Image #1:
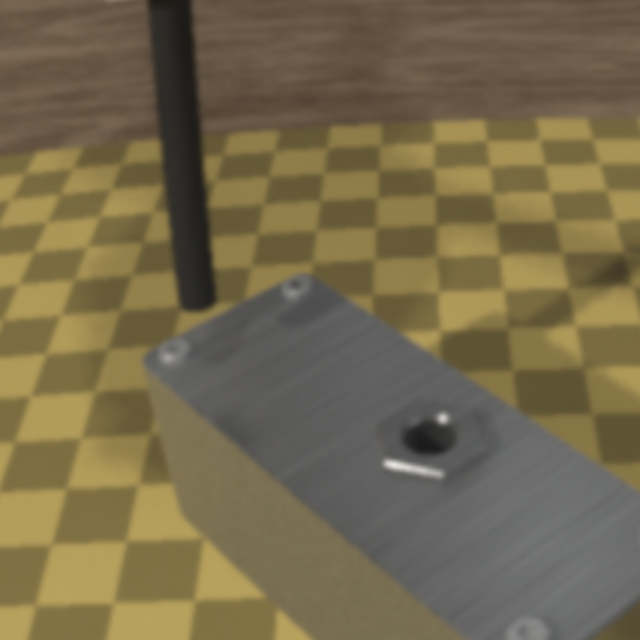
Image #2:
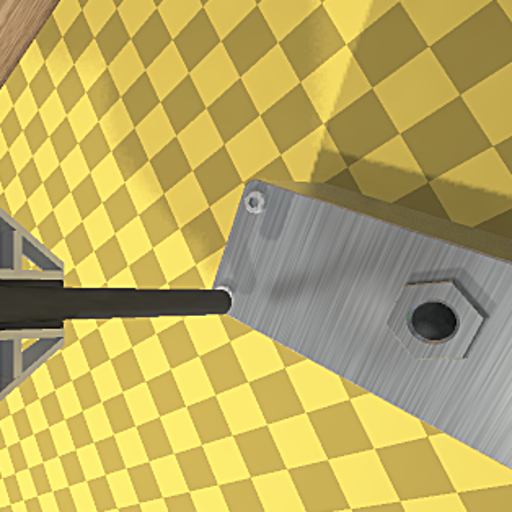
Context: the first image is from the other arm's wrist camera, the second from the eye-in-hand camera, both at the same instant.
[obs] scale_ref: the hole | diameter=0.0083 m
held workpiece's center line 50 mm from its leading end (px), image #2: (75, 303)
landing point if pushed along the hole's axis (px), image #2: (245, 297)
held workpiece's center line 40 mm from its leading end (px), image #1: (175, 74)
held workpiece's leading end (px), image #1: (197, 302)
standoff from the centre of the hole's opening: 11.2 mm
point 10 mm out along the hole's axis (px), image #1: (428, 384)
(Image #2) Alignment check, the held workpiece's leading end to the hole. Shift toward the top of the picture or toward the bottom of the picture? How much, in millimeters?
down, 15.3 mm
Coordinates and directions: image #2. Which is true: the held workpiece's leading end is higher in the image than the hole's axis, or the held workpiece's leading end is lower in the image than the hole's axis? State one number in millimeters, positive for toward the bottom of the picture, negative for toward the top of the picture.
-15.3
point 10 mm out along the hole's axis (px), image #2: (414, 327)
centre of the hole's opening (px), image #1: (430, 434)
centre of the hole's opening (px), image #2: (432, 321)
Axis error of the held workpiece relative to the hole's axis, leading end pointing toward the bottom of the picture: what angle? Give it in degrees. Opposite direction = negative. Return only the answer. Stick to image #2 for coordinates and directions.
+5.3
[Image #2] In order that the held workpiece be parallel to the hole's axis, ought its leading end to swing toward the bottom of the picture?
no
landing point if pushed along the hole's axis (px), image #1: (208, 356)
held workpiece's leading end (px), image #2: (220, 302)
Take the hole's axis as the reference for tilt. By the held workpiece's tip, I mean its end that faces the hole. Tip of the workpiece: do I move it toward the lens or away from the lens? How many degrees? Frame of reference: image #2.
Toward the lens, 1.5°
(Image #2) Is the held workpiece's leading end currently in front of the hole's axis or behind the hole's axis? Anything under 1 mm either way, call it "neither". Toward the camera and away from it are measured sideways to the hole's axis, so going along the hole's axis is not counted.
behind
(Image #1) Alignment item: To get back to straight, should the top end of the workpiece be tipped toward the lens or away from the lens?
The top end should be tipped 4.5° toward the lens.
